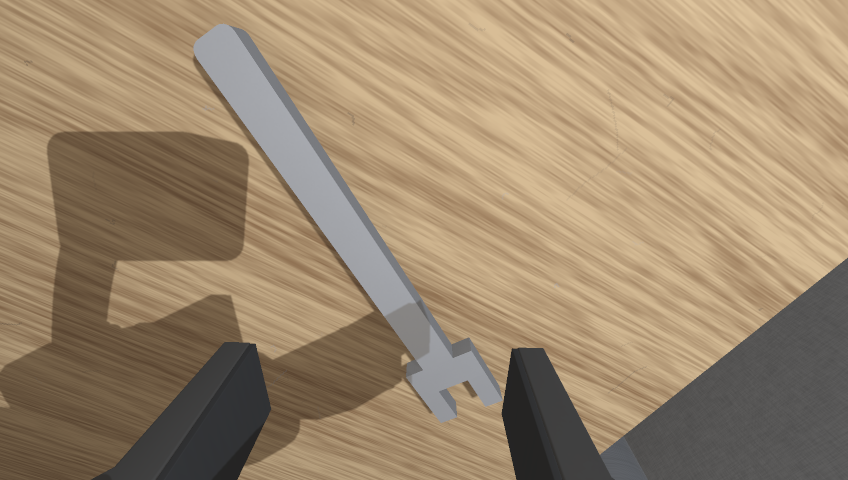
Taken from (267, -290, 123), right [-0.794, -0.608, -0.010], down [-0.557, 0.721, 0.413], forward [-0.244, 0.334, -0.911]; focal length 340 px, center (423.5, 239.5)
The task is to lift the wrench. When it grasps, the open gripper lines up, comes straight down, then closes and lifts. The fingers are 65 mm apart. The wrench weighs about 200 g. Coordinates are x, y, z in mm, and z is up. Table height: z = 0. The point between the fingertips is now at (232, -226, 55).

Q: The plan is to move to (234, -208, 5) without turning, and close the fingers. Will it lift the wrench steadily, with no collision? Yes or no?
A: Yes

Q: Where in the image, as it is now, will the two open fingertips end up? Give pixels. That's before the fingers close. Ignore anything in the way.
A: (292, 306) and (447, 309)
